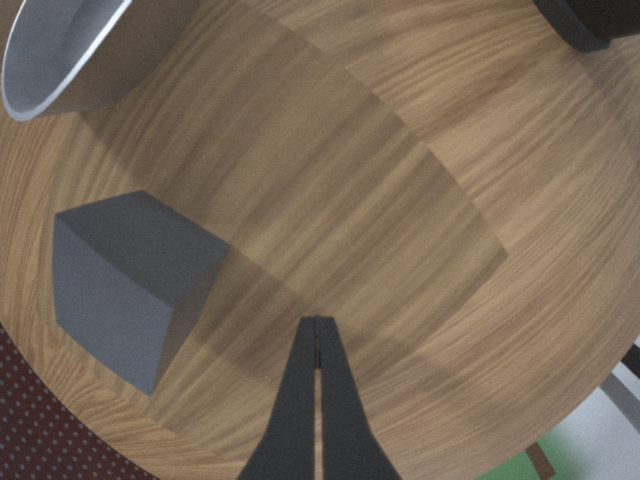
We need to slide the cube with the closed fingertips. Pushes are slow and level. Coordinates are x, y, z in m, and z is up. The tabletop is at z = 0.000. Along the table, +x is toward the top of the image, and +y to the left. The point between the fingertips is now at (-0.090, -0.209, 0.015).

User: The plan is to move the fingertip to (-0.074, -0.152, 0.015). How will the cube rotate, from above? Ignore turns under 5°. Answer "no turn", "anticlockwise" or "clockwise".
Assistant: no turn

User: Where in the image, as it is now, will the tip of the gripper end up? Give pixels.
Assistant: (183, 288)
